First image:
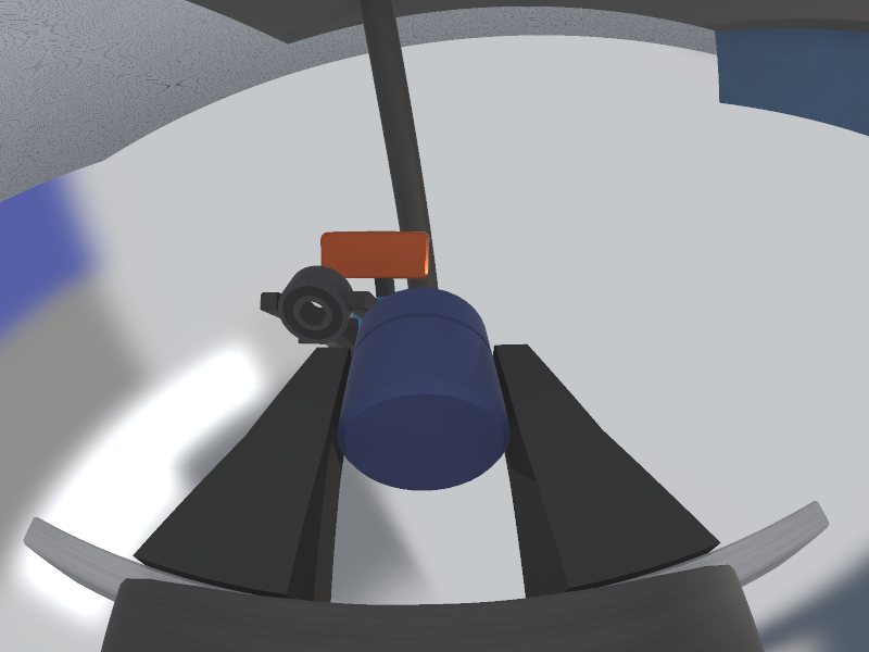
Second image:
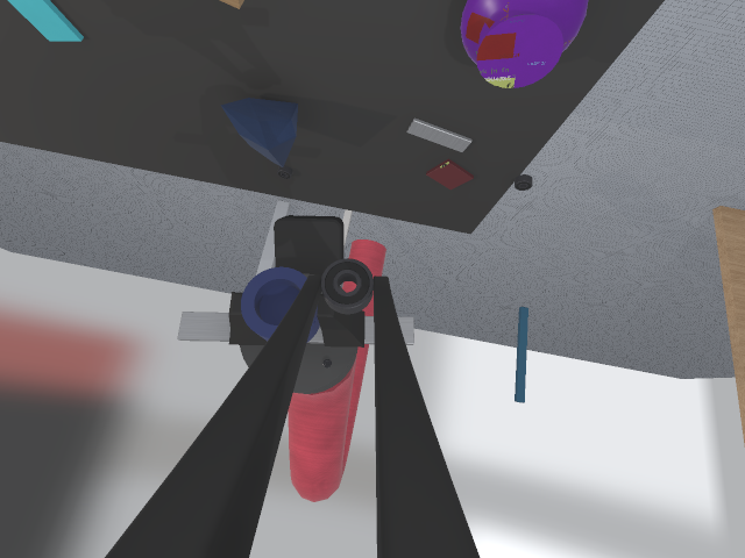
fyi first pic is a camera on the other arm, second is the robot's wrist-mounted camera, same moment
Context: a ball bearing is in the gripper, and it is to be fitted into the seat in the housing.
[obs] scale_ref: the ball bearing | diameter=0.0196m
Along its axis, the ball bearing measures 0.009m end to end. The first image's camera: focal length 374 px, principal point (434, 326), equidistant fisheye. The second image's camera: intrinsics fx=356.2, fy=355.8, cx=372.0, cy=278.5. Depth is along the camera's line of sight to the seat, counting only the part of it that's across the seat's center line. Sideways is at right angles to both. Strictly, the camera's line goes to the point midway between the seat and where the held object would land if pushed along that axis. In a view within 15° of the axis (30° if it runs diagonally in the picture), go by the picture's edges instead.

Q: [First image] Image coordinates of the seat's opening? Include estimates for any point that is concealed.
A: (422, 345)

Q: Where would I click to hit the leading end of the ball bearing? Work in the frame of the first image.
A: (312, 313)

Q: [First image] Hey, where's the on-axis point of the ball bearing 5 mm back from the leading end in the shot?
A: (317, 303)

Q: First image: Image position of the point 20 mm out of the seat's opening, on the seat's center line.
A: (421, 302)

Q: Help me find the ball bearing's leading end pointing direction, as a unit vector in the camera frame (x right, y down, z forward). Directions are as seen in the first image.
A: [-0.01, 0.56, -0.83]

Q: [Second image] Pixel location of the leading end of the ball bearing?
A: (348, 289)

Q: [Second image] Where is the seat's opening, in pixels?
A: (278, 301)

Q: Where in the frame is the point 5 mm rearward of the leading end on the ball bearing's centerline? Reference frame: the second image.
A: (347, 286)

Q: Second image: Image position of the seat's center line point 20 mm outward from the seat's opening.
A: (268, 287)

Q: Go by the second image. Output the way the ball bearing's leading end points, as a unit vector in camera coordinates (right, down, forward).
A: [-0.02, 0.33, 0.94]

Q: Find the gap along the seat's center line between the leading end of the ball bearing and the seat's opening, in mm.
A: 10.7 mm

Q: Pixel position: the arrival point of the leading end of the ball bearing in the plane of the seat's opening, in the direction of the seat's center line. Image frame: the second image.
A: (348, 297)

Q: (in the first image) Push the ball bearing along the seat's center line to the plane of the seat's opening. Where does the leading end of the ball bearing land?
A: (302, 337)

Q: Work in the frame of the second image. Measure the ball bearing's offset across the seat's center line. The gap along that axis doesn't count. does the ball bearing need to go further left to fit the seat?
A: yes
